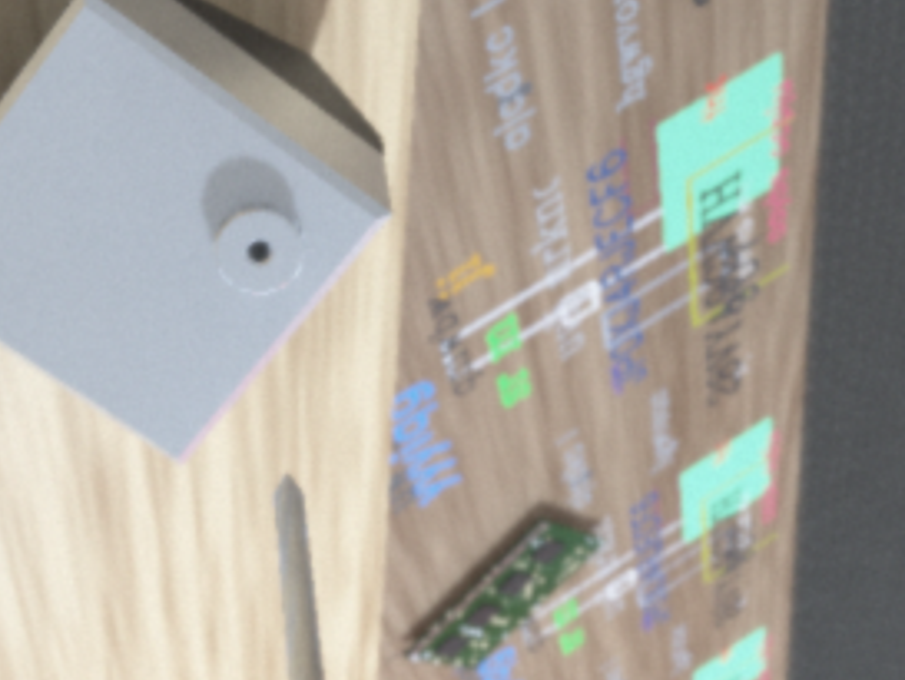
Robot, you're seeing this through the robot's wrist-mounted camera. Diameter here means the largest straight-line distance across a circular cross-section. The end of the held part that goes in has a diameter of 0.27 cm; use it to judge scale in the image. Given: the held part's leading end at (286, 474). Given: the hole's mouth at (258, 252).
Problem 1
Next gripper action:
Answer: Tilt the held part's back end 4° left, pivoting on its tip. Shift the held part 5 mm left and 10 mm farther from the camera. Then push it straight in.
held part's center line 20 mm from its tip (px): (298, 599)
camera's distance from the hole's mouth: 21.9 cm
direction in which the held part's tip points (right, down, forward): [-0.07, -0.36, 0.93]
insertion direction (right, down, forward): [0.00, -0.36, 0.93]
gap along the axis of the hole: 82 mm
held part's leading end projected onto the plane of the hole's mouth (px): (295, 185)
